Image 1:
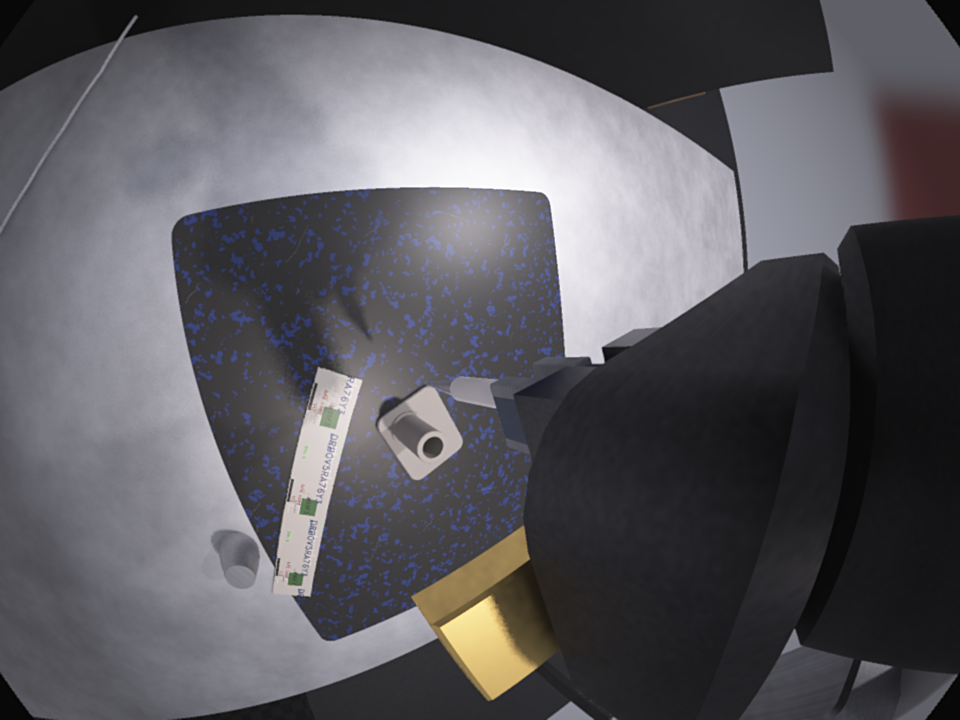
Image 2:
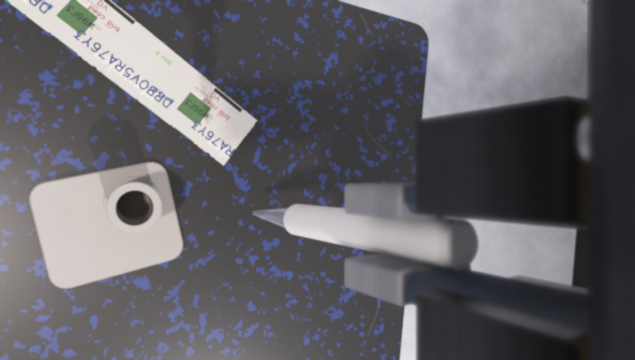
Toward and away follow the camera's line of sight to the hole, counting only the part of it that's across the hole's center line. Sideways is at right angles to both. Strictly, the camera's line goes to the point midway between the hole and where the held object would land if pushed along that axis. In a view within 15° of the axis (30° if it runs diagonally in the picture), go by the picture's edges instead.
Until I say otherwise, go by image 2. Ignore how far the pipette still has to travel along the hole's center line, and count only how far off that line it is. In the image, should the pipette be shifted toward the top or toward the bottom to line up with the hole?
Toward the top
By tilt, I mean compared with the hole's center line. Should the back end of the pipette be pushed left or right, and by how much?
Left, 8°
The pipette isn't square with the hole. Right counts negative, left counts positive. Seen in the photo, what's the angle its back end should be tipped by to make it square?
8°
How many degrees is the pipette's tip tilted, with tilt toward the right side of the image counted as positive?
-8°
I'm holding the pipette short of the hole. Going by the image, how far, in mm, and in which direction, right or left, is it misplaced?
42.5 mm, right
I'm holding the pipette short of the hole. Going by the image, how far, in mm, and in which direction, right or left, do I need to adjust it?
42.5 mm, left
